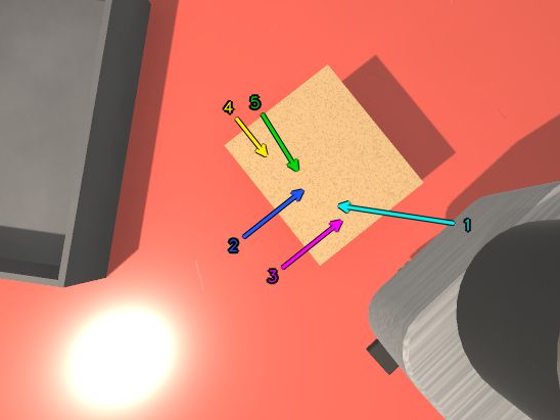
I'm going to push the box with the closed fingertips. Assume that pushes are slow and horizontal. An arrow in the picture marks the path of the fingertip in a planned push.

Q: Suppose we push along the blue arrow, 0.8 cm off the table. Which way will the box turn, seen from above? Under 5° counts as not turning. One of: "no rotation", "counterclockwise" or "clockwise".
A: no rotation
